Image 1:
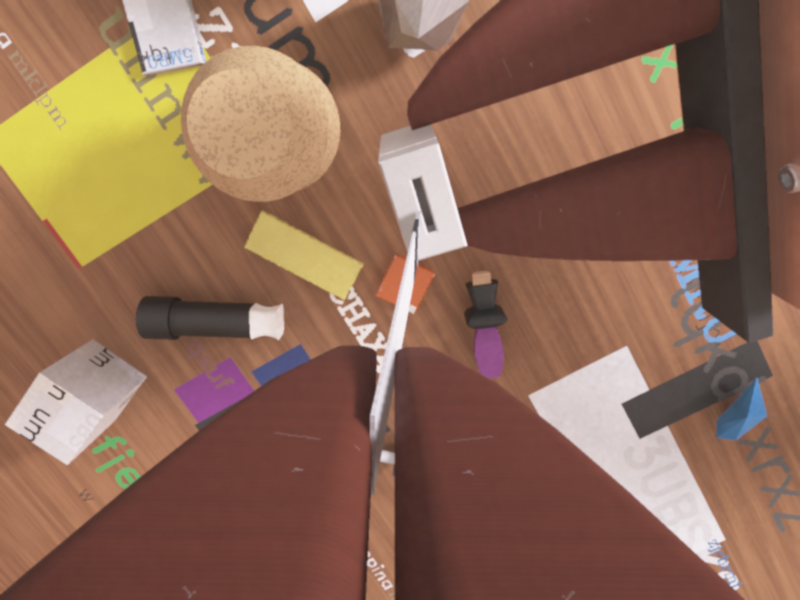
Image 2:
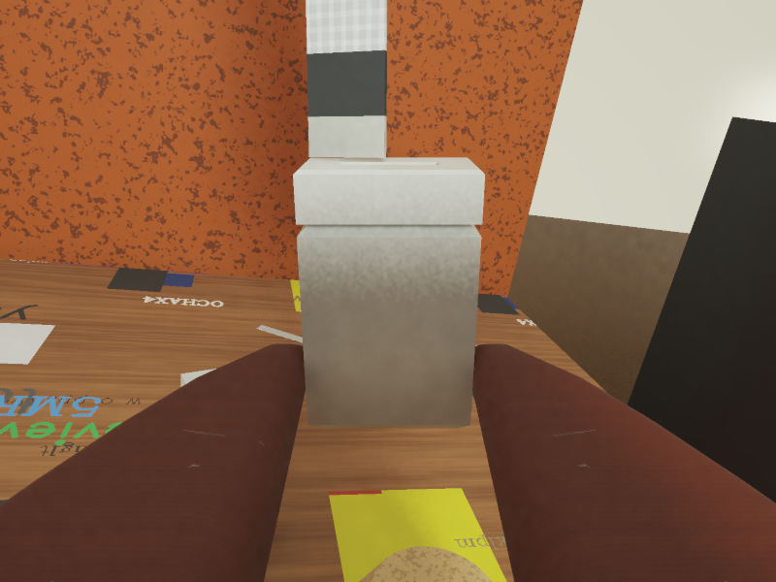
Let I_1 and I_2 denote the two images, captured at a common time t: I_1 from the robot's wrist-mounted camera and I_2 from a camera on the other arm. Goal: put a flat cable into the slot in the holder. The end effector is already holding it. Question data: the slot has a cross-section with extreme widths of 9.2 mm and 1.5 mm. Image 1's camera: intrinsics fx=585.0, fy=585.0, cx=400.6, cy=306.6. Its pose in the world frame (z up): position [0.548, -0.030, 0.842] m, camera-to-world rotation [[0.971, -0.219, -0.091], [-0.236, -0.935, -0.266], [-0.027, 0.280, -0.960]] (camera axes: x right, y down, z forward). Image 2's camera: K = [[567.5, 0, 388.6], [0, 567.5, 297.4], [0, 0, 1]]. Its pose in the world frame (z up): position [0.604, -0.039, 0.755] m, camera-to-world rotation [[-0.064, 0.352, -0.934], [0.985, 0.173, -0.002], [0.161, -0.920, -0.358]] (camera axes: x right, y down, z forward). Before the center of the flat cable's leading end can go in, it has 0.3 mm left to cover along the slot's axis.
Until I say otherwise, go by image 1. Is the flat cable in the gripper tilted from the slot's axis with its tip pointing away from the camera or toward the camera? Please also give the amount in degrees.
Toward, 0.4°

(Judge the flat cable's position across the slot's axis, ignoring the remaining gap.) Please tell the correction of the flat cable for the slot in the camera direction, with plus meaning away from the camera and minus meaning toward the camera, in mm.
-4.6 mm

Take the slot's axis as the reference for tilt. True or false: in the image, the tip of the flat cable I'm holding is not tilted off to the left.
True

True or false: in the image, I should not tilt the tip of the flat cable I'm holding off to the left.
False

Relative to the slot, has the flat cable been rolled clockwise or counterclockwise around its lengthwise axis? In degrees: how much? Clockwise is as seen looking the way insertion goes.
Clockwise, 19.2°

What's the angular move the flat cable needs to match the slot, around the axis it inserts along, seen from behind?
19.2 degrees counterclockwise

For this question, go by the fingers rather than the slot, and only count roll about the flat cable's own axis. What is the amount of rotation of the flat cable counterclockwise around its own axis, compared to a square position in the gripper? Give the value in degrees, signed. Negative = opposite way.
0.1

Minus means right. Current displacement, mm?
1.7 mm

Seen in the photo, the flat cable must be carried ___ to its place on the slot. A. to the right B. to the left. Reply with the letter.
A
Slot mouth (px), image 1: (424, 206)
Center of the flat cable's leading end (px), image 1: (417, 235)
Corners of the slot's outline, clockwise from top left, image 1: (411, 180), (420, 177), (436, 231), (427, 233)
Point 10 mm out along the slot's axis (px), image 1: (427, 224)
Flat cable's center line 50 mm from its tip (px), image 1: (378, 428)
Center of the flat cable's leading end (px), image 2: (346, 157)
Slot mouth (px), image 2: (389, 163)
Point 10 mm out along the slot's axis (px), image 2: (389, 53)
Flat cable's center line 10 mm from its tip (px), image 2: (346, 52)
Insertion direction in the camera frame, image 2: [0.00, 0.94, 0.35]
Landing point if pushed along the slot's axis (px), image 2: (347, 160)
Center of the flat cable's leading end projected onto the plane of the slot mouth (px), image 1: (417, 235)
